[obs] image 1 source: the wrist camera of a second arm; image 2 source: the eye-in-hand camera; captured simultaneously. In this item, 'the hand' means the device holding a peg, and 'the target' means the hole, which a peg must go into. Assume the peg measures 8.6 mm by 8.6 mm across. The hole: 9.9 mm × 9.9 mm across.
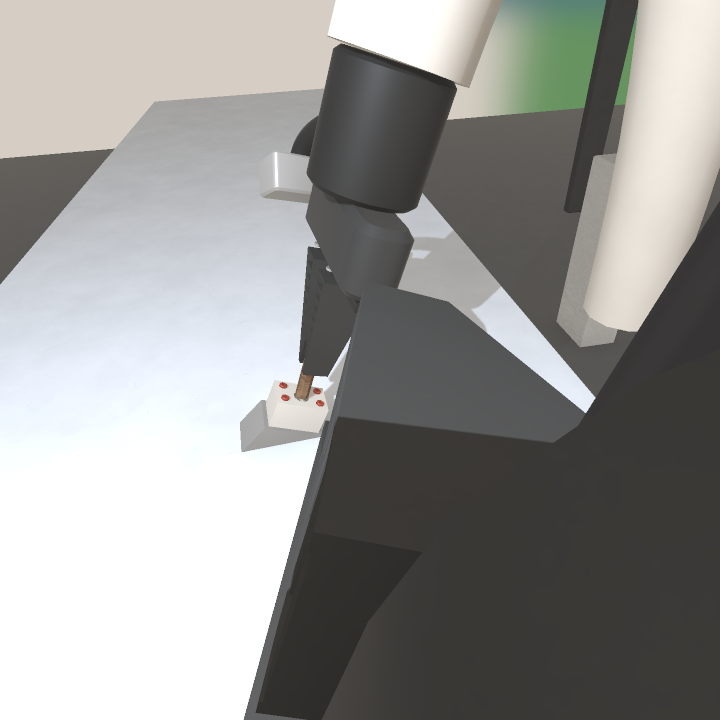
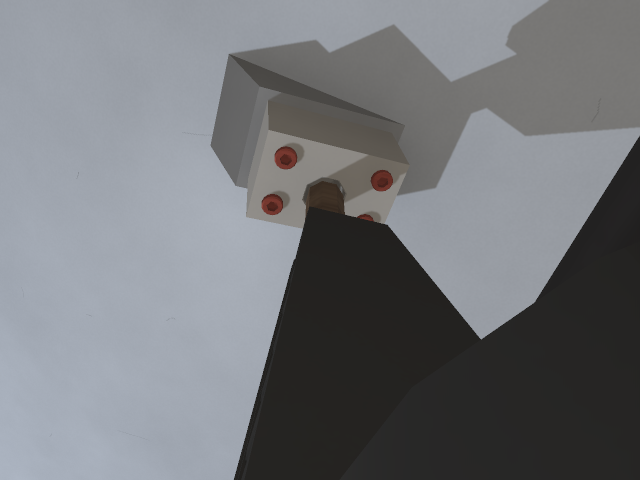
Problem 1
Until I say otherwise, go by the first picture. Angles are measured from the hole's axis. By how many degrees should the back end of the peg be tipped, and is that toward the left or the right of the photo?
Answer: 6°, toward the right.
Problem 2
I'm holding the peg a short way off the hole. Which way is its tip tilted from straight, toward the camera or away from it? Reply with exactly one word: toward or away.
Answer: away
